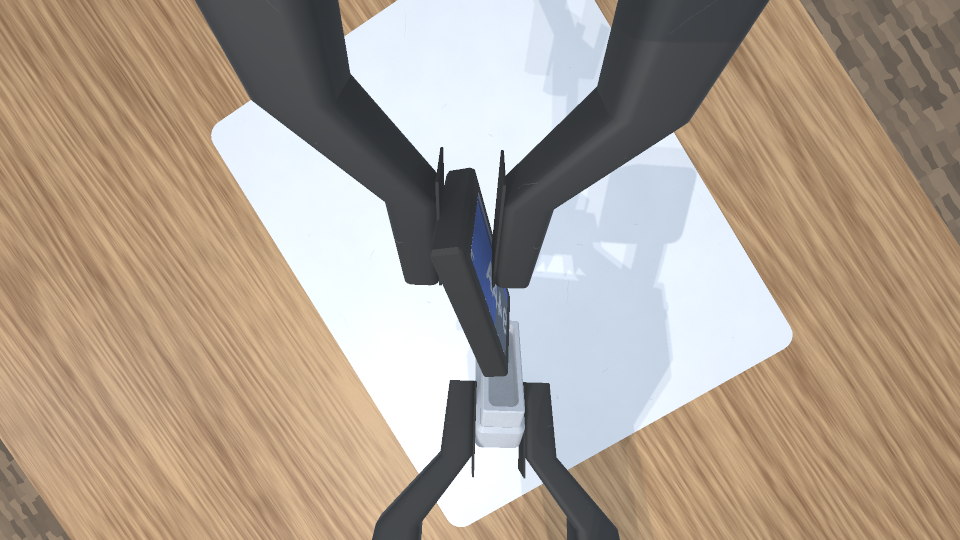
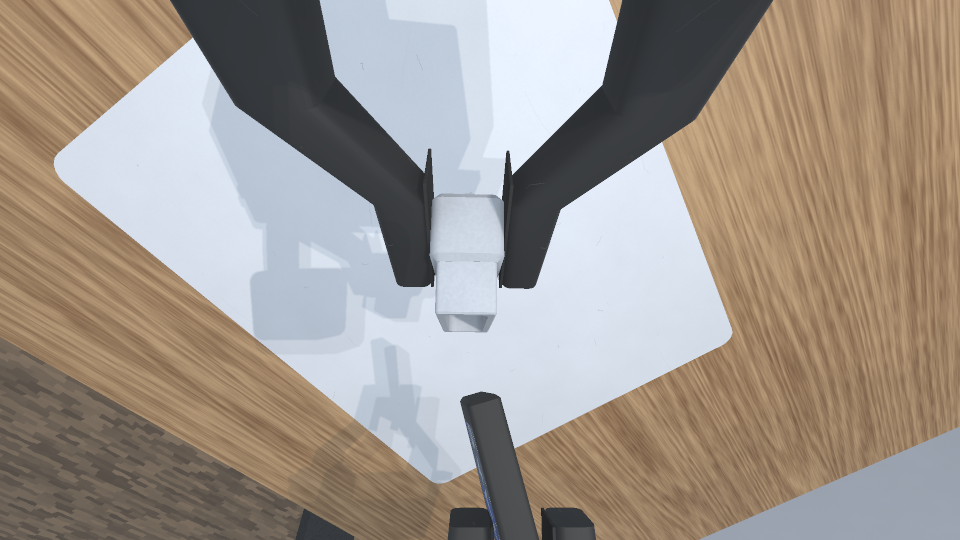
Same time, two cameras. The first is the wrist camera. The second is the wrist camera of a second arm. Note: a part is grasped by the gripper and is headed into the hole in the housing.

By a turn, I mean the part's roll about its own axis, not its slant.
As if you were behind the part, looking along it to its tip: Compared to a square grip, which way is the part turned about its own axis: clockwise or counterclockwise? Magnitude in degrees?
4° clockwise
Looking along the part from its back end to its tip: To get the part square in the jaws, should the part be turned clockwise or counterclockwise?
counterclockwise
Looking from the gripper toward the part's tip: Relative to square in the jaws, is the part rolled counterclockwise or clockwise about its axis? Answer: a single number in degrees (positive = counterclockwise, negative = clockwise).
-4
